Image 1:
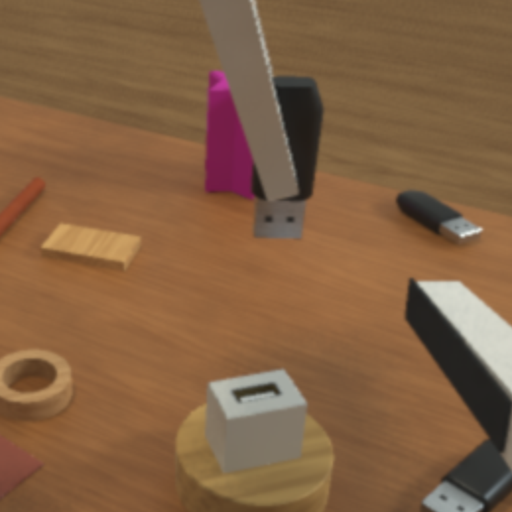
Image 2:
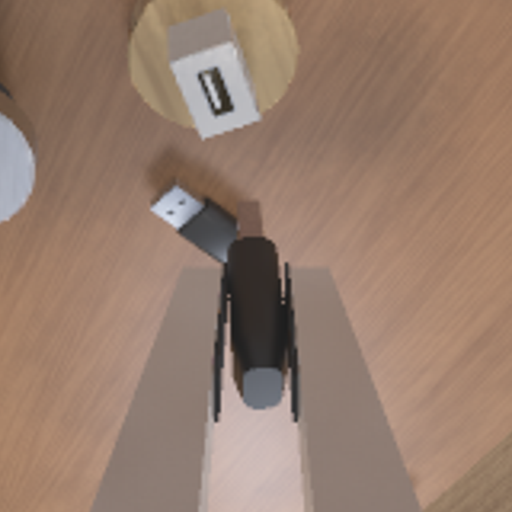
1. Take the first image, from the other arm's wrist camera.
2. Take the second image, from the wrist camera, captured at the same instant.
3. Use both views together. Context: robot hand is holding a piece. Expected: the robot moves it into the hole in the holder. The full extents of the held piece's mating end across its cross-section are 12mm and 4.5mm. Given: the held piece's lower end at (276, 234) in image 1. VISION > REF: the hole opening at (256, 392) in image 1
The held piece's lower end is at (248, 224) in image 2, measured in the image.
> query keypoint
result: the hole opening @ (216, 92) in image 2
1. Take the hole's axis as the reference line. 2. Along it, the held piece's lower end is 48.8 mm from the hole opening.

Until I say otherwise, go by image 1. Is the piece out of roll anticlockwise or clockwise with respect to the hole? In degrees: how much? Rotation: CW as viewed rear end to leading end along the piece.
clockwise, 17.4°
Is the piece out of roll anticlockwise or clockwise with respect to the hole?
clockwise
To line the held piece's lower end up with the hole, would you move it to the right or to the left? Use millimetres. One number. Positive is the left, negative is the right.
1.6
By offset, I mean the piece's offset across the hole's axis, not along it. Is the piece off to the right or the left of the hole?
It's off to the right.
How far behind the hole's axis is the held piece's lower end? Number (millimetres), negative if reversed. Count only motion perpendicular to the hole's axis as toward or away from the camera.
3.1
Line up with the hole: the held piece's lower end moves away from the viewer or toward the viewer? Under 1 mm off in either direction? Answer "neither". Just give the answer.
toward
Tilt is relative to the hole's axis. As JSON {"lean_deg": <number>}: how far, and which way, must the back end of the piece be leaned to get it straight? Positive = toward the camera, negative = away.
{"lean_deg": -2.3}
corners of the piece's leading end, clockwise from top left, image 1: (251, 228), (299, 229), (301, 239), (253, 238)
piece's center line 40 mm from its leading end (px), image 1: (293, 85)
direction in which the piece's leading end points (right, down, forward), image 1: [0.00, 0.84, 0.54]
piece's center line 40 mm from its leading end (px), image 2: (262, 384)
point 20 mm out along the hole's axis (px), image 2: (222, 136)
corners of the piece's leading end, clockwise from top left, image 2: (235, 200), (259, 199), (259, 247), (236, 248)
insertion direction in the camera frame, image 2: [-0.10, -0.62, 0.78]
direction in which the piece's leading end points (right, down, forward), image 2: [-0.06, -0.63, 0.77]
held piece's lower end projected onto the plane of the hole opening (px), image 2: (228, 98)
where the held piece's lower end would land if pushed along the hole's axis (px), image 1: (263, 385)
